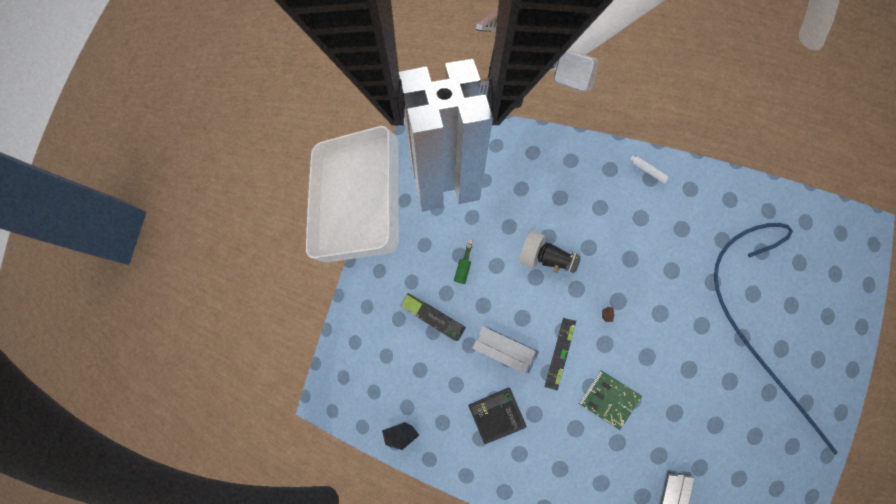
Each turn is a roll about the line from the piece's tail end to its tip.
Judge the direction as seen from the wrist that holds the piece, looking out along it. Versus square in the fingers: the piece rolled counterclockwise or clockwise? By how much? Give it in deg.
13° counterclockwise

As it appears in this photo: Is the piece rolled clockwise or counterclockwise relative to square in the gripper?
Counterclockwise

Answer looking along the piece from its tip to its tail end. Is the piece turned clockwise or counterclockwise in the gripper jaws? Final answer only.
Clockwise

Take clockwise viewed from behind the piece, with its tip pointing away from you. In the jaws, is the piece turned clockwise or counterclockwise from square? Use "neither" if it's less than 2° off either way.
Counterclockwise
